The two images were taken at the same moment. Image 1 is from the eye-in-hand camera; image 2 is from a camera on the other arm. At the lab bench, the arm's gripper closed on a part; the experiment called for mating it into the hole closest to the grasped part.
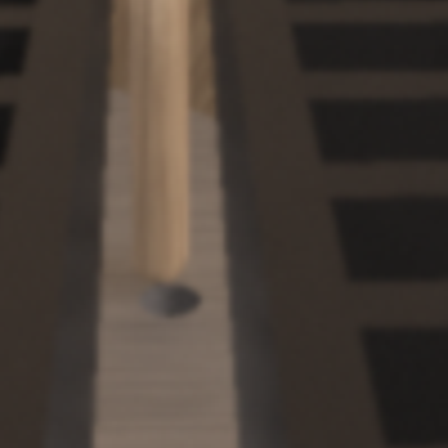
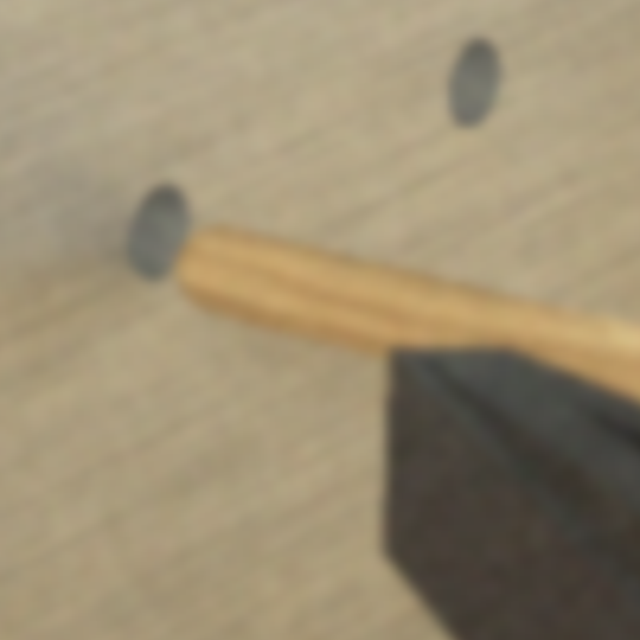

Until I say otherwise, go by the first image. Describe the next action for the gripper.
Shift the part 1 mm right and 2 mm closer to the camera. Then push it straight in.

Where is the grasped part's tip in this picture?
[159, 279]

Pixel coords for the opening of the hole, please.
[170, 300]

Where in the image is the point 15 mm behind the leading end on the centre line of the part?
[159, 131]

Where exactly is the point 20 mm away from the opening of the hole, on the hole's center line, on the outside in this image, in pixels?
[169, 100]

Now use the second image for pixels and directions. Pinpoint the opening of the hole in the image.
[159, 232]

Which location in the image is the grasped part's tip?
[185, 260]

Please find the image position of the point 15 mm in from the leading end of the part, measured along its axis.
[401, 315]

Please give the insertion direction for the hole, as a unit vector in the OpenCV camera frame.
[-0.68, -0.18, 0.71]

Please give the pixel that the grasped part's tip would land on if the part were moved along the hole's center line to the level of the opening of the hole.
[170, 257]

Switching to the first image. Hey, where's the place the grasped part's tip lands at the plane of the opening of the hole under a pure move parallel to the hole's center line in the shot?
[159, 289]

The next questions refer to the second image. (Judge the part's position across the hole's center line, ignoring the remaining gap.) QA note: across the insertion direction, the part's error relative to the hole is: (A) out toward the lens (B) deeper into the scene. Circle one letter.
B

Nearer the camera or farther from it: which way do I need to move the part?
Nearer the camera.

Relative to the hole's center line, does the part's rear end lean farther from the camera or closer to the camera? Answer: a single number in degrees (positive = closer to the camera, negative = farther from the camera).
0.0
